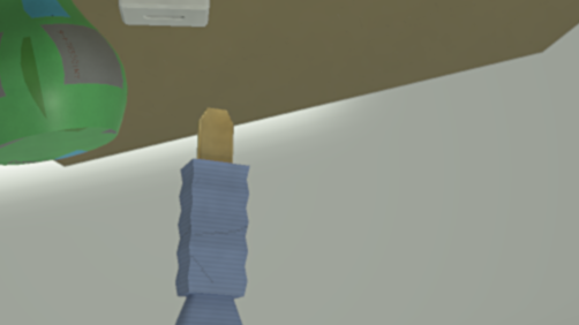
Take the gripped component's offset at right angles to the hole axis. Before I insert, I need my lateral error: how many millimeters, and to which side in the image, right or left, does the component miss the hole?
6.7 mm, right
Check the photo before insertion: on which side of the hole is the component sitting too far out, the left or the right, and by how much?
The right, 6.7 mm
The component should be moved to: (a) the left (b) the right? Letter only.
a
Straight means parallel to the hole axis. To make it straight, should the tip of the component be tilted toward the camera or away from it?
The tip should be tilted 8.9° toward the camera.
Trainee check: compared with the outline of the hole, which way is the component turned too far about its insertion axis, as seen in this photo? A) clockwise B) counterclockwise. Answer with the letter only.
A
